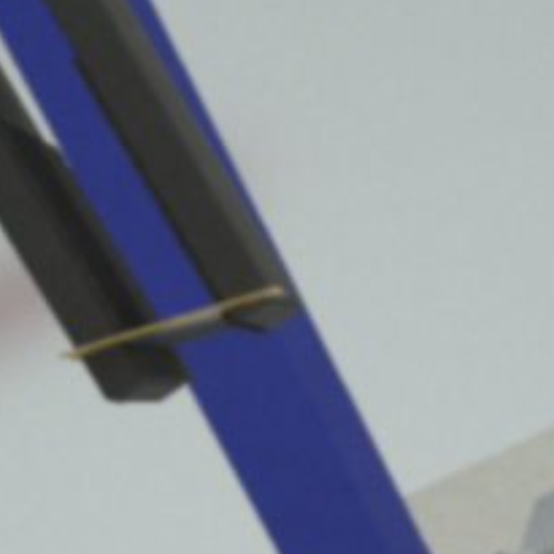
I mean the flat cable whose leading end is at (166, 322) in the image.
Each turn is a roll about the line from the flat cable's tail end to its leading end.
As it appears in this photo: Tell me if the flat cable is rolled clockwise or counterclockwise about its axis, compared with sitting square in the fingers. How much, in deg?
clockwise, 15.1°
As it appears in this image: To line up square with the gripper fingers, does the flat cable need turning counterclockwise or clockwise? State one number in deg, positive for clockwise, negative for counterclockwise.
-15.1
